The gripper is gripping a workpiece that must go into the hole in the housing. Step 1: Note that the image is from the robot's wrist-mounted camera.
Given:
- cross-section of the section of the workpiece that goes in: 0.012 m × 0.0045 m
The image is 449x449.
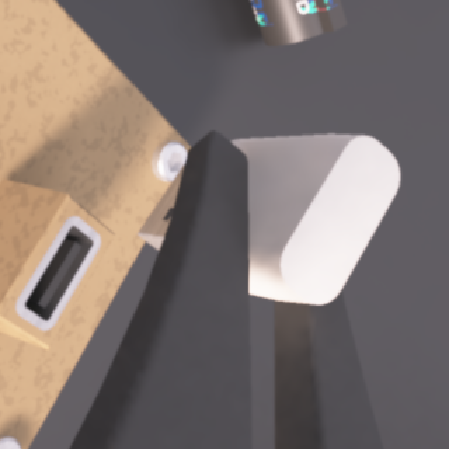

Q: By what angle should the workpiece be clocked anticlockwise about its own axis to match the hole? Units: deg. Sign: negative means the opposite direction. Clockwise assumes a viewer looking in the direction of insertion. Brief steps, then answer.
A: Across its tip, its midline runs from (149, 243) to (199, 168)
Matched to the hole, that would run from (150, 244) to (198, 167)
So it's rolled about 1° clockwise
Final answer: 1

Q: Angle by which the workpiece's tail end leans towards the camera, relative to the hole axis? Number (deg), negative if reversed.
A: 22

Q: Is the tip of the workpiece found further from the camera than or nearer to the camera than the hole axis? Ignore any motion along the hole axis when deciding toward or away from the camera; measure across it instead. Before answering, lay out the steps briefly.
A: Tip at (174, 205), hole at (60, 272)
Gap along the axis ≈ 13.0 mm
Pushed straight in, it lands at (106, 190)
Its miss has a component of 22.2 px further from the camera
Scale that way ≈ 5.67 px/mm
Offset = 22.2 / 5.67 = 3.9 mm
Final answer: further

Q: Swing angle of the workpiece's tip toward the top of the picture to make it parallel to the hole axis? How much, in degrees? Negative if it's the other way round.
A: 2
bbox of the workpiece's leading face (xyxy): [135, 158, 211, 253]
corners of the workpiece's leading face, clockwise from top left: (186, 158), (211, 178), (162, 253), (135, 234)
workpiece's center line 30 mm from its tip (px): (299, 215)
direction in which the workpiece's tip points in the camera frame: [-0.57, -0.02, 0.82]
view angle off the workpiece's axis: 25 deg
